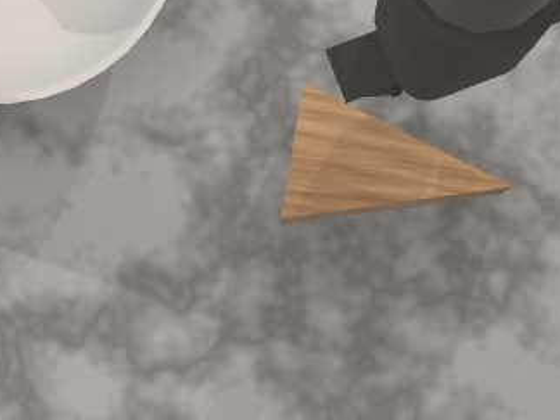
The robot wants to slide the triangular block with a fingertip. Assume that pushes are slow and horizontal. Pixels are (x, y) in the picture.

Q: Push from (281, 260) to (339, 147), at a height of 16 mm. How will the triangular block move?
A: It slides, and turns clockwise by about 45° (seen from above).
